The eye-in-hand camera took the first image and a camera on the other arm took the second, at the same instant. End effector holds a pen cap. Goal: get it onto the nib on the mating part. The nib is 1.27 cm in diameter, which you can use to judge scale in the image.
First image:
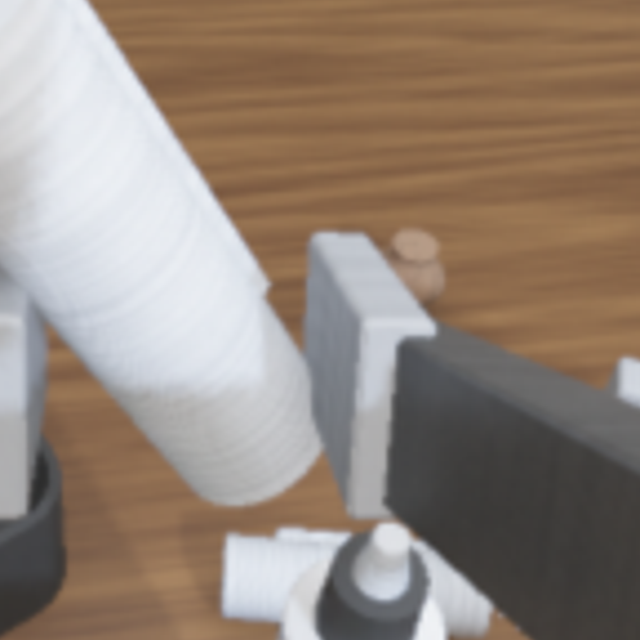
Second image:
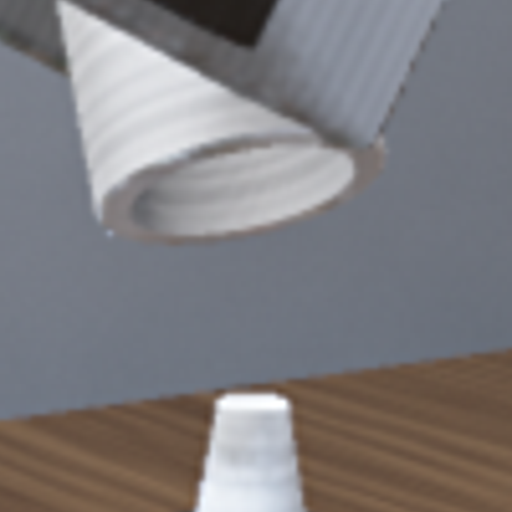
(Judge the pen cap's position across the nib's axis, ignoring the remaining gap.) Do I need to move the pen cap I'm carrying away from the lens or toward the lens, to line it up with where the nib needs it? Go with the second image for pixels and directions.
I need to move it toward the lens.

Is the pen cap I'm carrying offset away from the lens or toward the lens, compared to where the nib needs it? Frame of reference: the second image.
It's offset away from the lens.

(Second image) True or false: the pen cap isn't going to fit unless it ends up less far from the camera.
True

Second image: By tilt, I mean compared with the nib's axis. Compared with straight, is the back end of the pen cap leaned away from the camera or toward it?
Away from the camera

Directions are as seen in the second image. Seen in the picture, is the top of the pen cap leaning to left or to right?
left

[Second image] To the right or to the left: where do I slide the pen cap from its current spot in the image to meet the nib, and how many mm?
To the right, 1 mm
